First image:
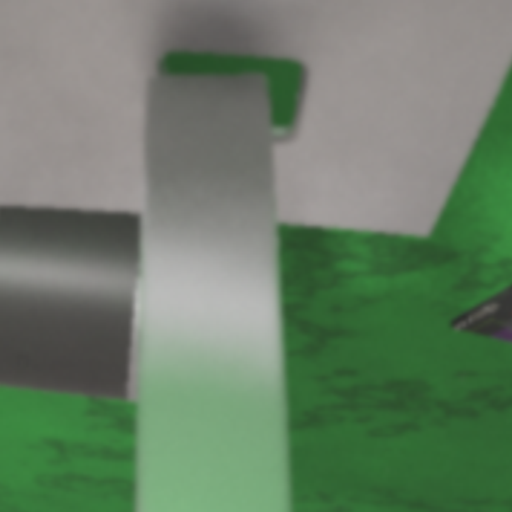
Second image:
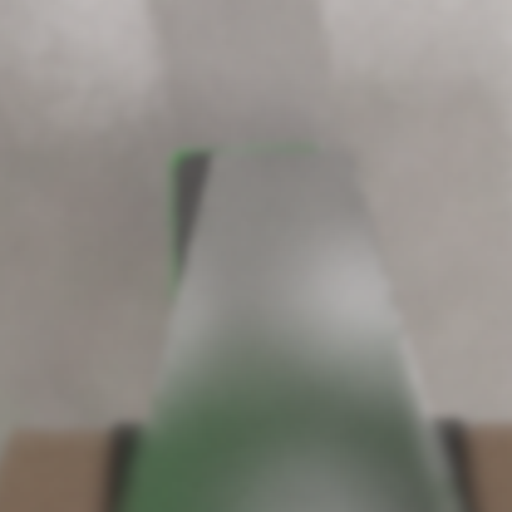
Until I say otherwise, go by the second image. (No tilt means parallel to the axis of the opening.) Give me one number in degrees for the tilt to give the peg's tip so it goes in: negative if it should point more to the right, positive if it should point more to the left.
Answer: +5.5°
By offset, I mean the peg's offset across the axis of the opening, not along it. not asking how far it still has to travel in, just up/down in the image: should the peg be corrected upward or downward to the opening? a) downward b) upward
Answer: a
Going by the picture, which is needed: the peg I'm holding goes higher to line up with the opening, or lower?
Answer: lower
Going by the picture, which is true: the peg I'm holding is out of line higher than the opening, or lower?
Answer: higher
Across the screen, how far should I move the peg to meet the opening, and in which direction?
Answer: 2.2 mm to the left
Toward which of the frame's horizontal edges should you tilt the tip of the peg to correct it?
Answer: Toward the bottom edge
